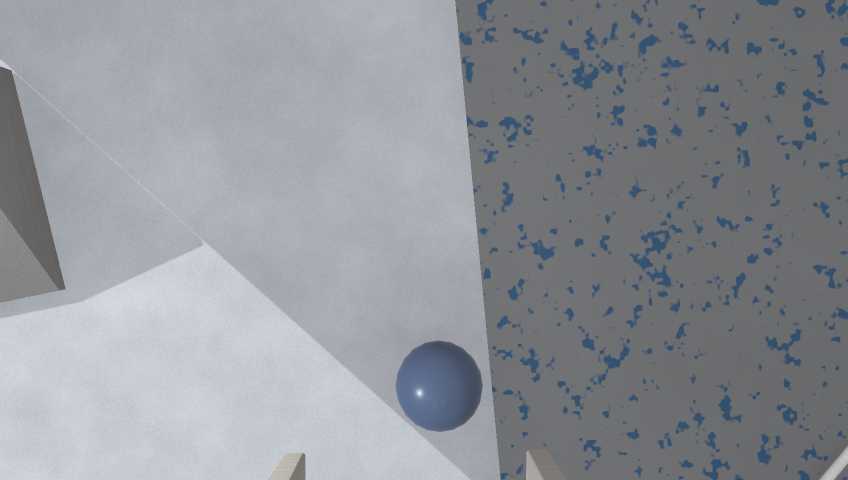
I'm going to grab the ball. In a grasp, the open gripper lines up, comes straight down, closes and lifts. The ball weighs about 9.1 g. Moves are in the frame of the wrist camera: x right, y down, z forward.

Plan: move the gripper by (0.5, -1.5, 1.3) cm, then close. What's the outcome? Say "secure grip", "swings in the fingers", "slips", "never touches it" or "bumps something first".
secure grip
